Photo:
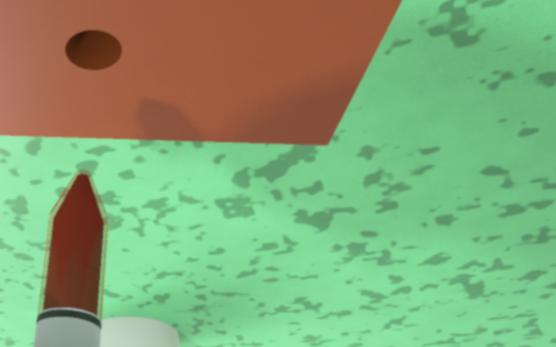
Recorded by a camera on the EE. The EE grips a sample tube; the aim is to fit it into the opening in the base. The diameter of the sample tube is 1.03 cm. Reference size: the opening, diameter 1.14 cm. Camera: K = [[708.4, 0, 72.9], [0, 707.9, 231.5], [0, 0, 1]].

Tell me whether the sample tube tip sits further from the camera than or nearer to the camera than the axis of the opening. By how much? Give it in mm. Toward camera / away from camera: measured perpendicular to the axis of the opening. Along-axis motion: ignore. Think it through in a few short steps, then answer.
Tip at (83, 173), opening at (93, 50)
Gap along the axis ≈ 30.4 mm
Pushed straight in, it lands at (89, 45)
Its miss has a component of 5.4 px nearer to the camera
Scale that way ≈ 3.58 px/mm
Offset = 5.4 / 3.58 = 1.5 mm
Answer: 1.5 mm nearer

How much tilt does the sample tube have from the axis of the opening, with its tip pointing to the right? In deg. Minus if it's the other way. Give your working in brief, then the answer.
Tip at (83, 173)
30 mm back along its center line: (68, 332)
If it were straight, that would be at (75, 333)
The difference has a component of 7.9 px to the left
At about 6.39 px/mm, that's 7.9 / 6.39 = 1.2 mm
Its tail end leans asin(1.2 / 30) = 2° that way, so its tip points to the right
Answer: 2
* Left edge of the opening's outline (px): (65, 49)
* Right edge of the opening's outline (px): (121, 51)
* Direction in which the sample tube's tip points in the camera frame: [0.09, -0.87, 0.48]
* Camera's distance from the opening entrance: 14.6 cm
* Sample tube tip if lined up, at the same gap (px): (88, 178)
